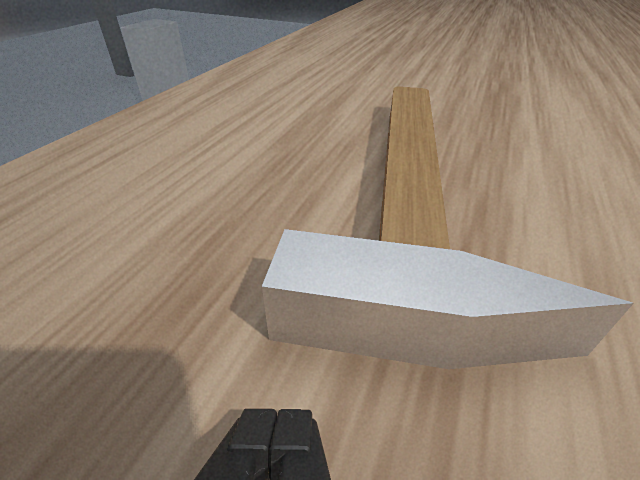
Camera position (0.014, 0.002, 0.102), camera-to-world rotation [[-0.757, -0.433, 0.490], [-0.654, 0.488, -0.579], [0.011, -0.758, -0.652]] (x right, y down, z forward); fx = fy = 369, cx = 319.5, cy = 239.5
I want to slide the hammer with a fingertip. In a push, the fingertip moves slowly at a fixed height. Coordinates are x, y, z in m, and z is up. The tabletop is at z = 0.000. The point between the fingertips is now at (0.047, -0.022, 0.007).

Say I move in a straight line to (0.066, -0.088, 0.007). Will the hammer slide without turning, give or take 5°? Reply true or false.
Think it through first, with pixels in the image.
The push goes from (277, 423) to (367, 252).
In the image, it goes mostly up.
The center of mass is at (402, 279). Projected to the push's height, it's at (400, 290).
The push's line passes left of the center of mass.
Pushing up, left of the center of mass, turns it clockwise.
Answer: false

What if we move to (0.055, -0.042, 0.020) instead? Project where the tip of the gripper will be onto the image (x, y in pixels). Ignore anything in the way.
(307, 322)
